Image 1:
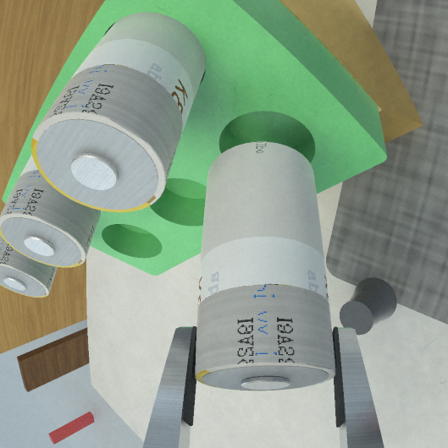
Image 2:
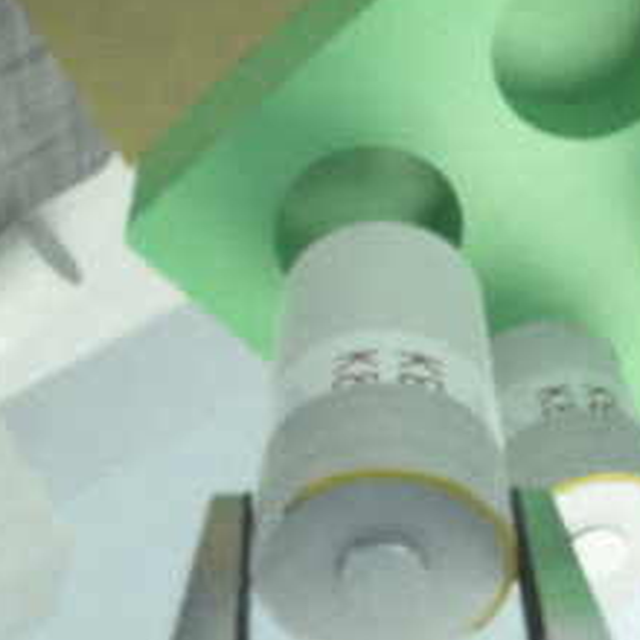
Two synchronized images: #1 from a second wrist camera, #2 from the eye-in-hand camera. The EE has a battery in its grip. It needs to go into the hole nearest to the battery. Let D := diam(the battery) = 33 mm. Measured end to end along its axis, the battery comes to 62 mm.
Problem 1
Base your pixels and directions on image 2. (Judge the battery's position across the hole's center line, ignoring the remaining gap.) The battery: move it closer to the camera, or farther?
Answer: Closer

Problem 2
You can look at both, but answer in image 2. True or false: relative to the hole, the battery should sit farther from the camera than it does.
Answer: False
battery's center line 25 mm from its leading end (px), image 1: (262, 248)
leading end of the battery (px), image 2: (381, 309)
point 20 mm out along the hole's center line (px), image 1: (262, 191)
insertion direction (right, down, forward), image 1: [0.06, -0.87, 0.50]
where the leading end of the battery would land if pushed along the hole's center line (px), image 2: (370, 254)
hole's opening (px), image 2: (368, 233)
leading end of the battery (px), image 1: (260, 179)

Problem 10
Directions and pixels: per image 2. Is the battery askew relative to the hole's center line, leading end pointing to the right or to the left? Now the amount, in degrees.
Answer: 6 deg right

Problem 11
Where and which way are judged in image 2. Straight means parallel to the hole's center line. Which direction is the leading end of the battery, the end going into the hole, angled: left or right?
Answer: right
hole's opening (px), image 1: (266, 148)

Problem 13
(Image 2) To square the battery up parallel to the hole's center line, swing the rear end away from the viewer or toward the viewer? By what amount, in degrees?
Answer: 1 deg away

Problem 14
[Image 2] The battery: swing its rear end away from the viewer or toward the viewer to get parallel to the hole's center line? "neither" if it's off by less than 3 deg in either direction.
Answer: neither
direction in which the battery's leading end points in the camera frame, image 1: [-0.04, -0.87, 0.49]
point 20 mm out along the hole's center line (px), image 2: (380, 292)
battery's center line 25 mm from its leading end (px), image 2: (382, 399)
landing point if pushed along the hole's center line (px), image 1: (265, 139)

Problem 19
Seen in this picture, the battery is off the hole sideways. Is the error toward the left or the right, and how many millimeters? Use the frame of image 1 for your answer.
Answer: Toward the left, 0.8 mm

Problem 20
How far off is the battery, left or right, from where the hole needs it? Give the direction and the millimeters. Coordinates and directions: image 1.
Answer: 0.8 mm left

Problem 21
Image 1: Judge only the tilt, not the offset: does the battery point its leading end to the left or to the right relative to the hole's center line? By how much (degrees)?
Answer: 6 deg left
